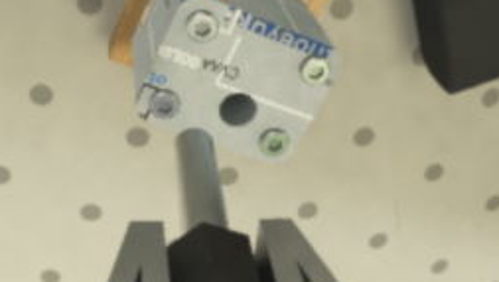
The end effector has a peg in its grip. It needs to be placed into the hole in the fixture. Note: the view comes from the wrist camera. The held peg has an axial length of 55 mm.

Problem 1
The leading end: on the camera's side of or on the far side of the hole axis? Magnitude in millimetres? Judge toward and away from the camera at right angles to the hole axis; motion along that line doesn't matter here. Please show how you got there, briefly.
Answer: Leading end at x=193, y=143, hole at x=237, y=110
Gap along the axis ≈ 20.3 mm
Pushed straight in, it lands at x=183, y=90
Its miss has a component of 32.9 px towards the camera
Scale that way ≈ 4.31 px/mm
Offset = 32.9 / 4.31 = 7.6 mm
Answer: 7.6 mm to the camera's side
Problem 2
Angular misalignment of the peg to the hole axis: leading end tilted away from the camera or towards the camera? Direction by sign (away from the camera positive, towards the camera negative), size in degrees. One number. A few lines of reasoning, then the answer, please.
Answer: Leading end at x=193, y=143
30 mm back along its center line: x=206, y=242
If it were straight, that would be at x=213, y=255
The difference has a component of 13.8 px towards the camera
At about 5.36 px/mm, that's 13.8 / 5.36 = 2.6 mm
Its tail end leans asin(2.6 / 30) = 5° that way, so its leading end points away from the camera
Answer: 5
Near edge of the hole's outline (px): x=234, y=93
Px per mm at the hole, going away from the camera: 4.2
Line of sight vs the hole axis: 31°
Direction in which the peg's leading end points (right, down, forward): [0.02, -0.39, 0.92]
